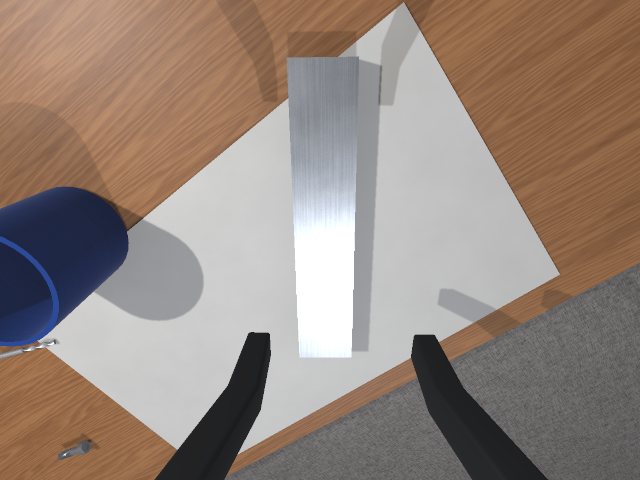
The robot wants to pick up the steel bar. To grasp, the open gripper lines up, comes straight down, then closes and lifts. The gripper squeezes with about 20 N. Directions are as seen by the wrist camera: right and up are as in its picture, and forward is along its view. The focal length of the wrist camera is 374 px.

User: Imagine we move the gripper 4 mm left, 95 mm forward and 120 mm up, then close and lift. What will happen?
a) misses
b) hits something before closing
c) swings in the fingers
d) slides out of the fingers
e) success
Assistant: c

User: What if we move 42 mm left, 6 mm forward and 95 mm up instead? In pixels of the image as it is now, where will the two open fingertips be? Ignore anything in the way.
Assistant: (179, 132) and (316, 134)

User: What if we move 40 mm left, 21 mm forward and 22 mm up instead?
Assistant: (195, 289) and (320, 290)

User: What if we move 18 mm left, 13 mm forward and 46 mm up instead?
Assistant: (237, 240) and (368, 242)

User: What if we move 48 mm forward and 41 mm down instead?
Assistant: (281, 394) and (391, 396)

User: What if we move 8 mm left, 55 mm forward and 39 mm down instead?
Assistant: (269, 385) and (375, 387)

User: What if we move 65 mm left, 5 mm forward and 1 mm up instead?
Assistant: (127, 339) and (265, 341)
